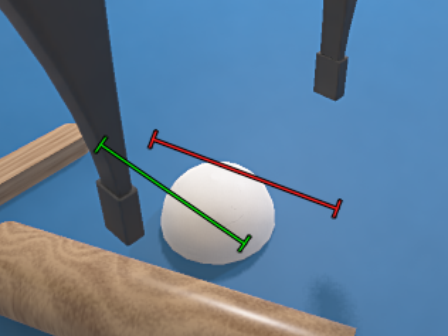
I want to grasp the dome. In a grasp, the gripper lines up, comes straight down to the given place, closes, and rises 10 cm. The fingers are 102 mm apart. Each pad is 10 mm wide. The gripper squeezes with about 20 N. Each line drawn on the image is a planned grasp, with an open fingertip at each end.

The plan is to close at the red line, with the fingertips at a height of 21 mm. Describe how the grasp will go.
It slips out of the fingers as they lift.
